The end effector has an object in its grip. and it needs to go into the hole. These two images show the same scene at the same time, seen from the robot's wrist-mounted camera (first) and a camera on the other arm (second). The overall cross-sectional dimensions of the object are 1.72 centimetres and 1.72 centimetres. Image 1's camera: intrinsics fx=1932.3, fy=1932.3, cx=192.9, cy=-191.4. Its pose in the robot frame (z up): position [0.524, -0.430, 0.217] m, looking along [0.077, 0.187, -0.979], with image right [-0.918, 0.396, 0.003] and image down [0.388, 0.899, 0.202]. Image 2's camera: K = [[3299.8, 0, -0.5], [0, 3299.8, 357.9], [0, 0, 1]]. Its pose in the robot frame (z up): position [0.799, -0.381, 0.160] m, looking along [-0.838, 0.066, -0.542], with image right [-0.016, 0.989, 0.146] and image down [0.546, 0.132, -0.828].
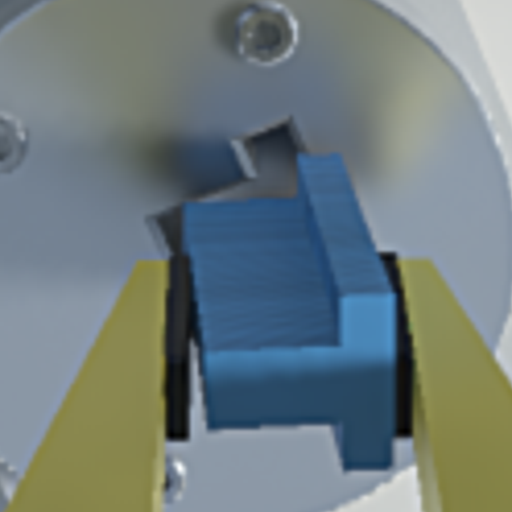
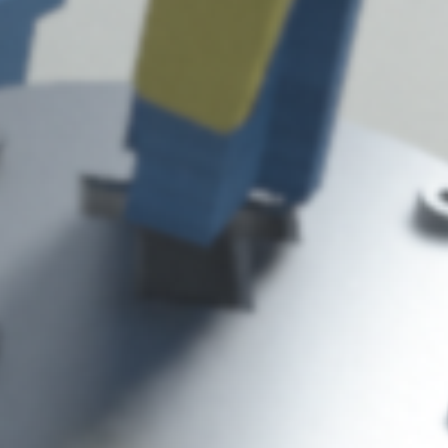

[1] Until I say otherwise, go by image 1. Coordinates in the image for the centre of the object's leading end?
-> (262, 231)

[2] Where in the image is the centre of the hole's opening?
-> (243, 224)

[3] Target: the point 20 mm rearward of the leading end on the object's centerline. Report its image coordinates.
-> (281, 312)

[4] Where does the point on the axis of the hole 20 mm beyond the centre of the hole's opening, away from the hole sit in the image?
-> (249, 306)

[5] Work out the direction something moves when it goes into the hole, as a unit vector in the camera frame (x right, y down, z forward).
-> [0.00, -0.20, 0.98]

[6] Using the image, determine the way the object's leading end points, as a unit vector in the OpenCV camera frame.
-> [-0.06, -0.18, 0.98]

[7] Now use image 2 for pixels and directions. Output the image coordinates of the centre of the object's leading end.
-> (198, 194)

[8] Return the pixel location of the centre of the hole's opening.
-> (191, 245)

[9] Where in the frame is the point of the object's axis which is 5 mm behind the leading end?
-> (209, 142)

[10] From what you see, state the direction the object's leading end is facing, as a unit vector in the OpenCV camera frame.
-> [-0.15, 0.86, 0.49]

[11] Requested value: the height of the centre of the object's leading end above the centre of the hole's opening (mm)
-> 3.9

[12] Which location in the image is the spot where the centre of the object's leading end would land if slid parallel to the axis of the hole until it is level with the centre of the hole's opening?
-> (190, 232)

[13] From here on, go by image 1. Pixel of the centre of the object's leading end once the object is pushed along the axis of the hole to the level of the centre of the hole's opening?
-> (261, 217)

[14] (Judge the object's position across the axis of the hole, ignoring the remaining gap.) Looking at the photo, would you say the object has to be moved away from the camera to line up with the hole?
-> Yes

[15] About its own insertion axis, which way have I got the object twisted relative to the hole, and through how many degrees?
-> Clockwise, through 22.0 degrees.

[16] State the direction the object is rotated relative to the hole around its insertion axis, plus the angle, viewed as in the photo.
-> clockwise, 22.0°

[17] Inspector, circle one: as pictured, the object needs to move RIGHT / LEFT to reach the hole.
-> Left

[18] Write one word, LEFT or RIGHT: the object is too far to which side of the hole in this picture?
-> RIGHT

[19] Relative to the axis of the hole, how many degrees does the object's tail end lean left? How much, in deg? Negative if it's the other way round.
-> -3.4

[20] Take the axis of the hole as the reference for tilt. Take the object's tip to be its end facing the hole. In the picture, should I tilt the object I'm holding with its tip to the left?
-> No

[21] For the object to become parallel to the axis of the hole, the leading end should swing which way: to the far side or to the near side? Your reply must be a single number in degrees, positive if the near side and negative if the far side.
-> 0.9
